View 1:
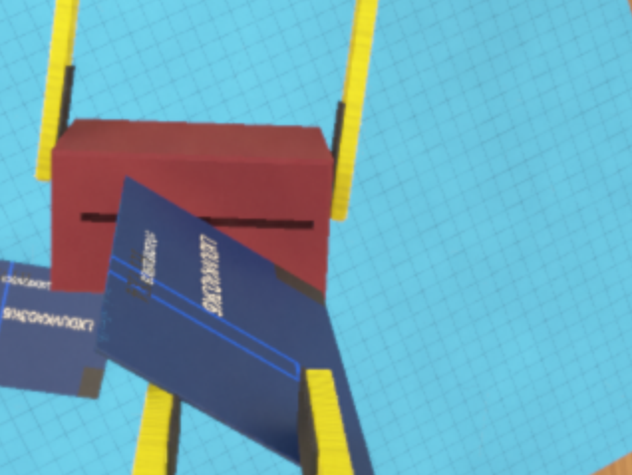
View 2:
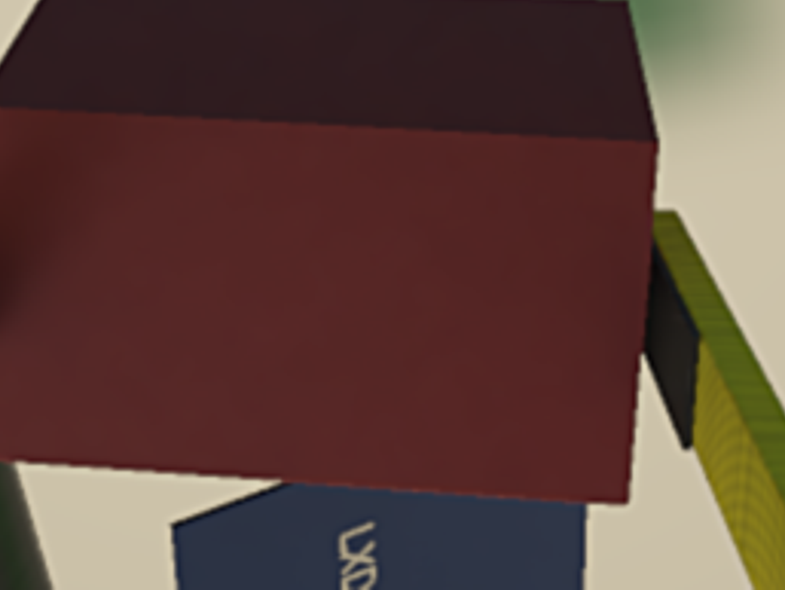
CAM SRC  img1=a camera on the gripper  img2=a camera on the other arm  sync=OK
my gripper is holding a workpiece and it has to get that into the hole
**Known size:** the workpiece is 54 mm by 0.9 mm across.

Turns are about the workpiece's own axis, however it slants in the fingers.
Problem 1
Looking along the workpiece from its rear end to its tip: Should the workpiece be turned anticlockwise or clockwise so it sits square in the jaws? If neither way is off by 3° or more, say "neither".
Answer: anticlockwise
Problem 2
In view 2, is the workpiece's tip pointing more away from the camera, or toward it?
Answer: toward
